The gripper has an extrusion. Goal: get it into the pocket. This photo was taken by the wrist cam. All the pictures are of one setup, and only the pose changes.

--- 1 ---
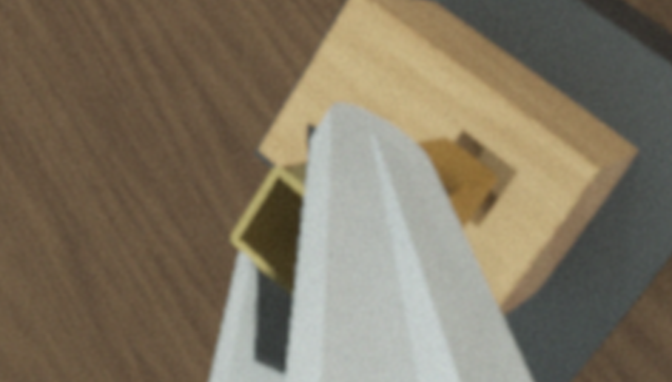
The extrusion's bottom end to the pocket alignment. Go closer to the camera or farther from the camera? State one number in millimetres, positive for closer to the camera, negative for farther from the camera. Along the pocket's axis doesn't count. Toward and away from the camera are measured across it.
0.0
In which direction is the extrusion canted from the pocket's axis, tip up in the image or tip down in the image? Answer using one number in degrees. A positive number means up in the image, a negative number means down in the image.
0.0
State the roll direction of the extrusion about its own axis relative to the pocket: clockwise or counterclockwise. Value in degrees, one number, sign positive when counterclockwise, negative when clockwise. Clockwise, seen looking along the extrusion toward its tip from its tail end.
0.0
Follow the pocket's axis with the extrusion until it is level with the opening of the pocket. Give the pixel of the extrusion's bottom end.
[470, 178]
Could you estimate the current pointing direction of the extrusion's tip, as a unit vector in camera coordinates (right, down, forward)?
[0.53, 0.01, 0.85]

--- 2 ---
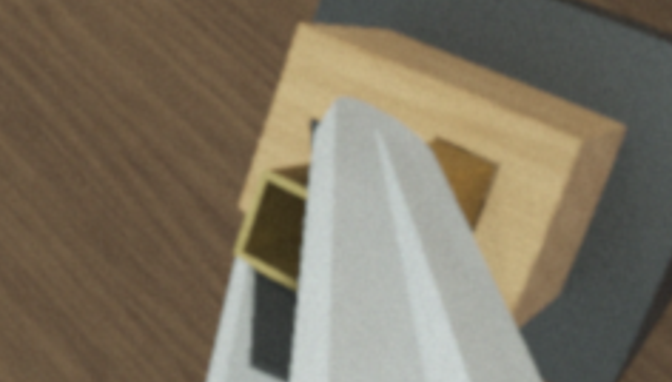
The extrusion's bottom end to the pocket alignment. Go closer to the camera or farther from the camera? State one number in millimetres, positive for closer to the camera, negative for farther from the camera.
0.1
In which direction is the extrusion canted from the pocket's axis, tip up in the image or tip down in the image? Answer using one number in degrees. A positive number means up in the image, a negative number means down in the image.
0.0
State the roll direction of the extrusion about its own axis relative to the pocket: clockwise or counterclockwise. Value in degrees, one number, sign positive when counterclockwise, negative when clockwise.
0.0
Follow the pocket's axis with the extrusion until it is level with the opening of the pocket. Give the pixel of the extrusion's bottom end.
[454, 183]
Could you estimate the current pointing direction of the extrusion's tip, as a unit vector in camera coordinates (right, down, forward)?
[0.53, 0.01, 0.85]

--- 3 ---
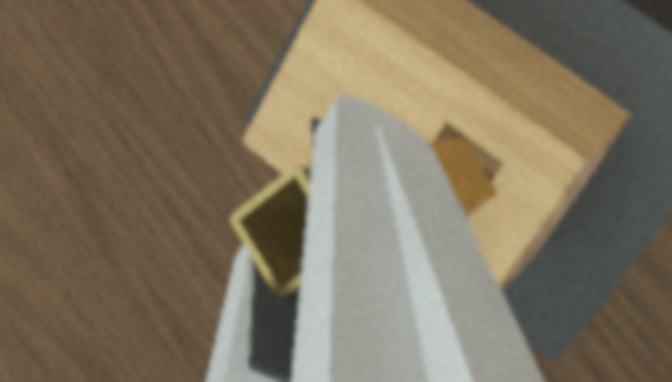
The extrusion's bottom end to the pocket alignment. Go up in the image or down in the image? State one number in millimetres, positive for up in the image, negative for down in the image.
0.7
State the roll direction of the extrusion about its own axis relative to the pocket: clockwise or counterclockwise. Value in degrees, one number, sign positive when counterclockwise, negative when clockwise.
-18.5
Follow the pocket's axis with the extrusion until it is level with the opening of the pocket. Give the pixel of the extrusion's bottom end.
[464, 176]
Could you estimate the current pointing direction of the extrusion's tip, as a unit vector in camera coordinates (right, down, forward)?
[0.53, 0.01, 0.85]

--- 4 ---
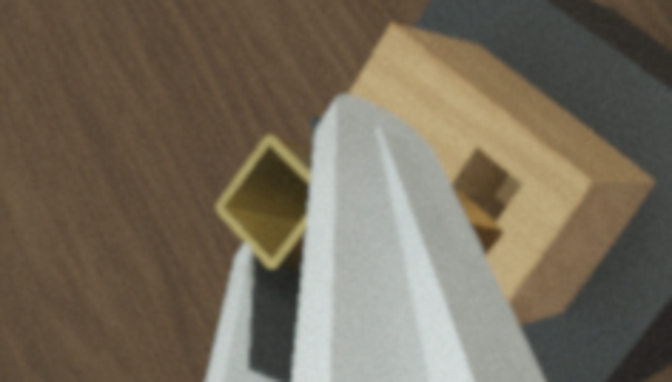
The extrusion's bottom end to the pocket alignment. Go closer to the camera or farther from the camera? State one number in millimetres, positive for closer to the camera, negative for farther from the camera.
-8.1
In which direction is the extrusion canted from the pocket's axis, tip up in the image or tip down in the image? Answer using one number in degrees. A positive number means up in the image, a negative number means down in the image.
-6.4
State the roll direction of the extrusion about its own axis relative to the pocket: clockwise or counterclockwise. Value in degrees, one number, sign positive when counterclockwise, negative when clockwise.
-0.6
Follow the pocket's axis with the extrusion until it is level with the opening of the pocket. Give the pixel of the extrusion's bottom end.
[528, 230]
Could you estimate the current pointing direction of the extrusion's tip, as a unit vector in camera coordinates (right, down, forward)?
[0.58, 0.23, 0.78]
